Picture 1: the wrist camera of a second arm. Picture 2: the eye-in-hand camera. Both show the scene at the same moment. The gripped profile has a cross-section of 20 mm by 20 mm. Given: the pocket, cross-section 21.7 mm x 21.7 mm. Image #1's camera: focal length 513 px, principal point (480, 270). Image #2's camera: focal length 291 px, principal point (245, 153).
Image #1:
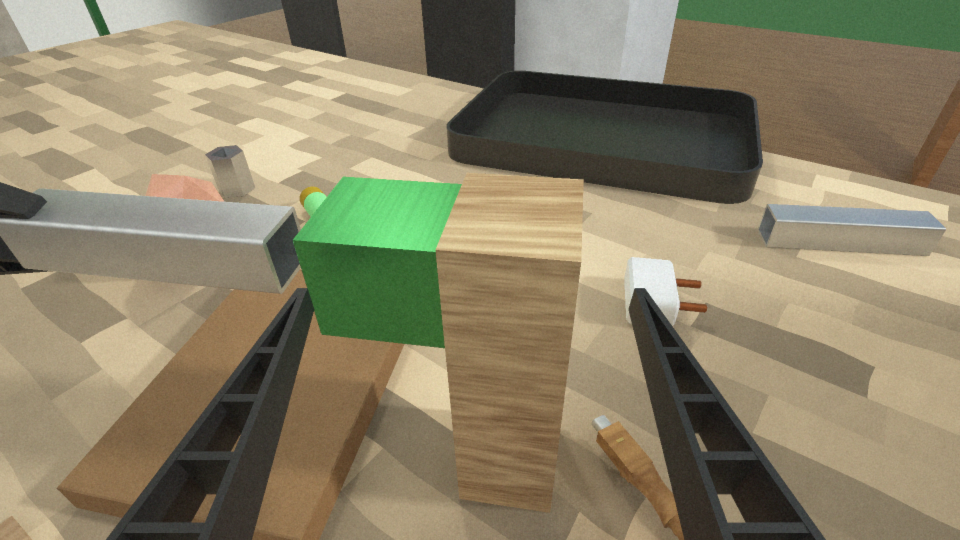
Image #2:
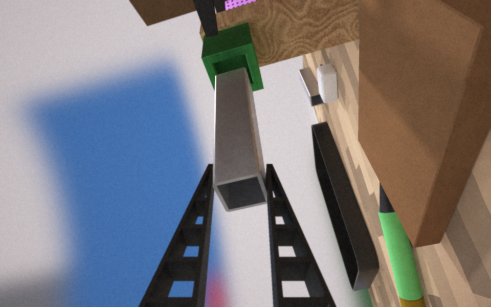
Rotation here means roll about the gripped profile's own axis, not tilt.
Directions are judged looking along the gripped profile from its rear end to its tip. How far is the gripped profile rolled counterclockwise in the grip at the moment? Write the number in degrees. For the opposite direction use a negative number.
15.1
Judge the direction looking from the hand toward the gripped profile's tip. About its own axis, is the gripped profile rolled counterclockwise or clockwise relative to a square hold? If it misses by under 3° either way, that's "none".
counterclockwise
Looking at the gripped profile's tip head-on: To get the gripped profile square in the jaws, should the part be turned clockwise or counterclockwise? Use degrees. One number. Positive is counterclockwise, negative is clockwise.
15.1
